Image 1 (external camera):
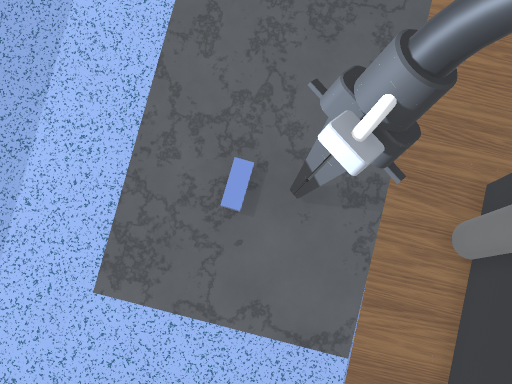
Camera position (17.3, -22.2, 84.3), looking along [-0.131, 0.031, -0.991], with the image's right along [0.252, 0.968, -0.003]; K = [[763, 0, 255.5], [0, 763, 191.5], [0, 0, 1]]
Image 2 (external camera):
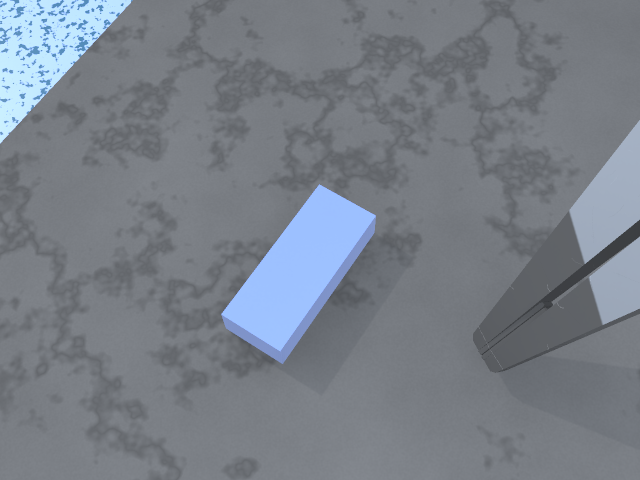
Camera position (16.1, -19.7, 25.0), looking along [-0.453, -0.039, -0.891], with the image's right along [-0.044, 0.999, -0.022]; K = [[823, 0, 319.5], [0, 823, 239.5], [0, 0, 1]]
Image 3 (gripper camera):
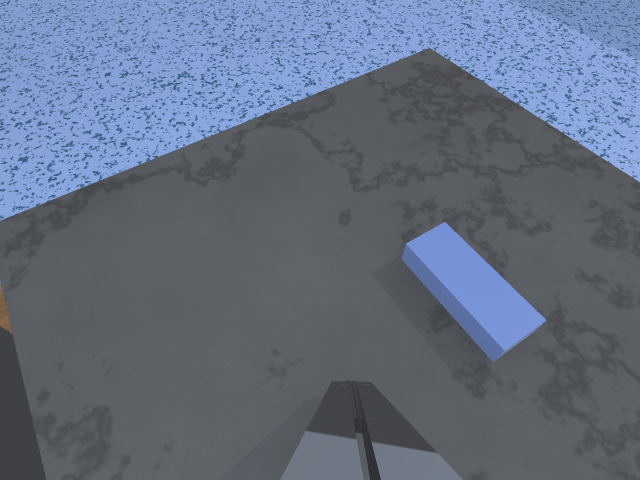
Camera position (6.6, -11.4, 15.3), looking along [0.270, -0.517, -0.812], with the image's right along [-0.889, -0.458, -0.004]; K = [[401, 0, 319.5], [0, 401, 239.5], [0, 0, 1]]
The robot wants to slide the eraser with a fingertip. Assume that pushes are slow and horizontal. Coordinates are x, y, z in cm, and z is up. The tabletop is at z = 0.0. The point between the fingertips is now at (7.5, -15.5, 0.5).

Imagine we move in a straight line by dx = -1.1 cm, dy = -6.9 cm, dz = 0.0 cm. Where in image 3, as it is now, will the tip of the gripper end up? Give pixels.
(437, 256)

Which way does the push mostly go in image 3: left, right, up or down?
up

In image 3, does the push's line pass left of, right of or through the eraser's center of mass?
Left of it

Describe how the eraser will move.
It slides, and turns clockwise by about 30° (seen from above).
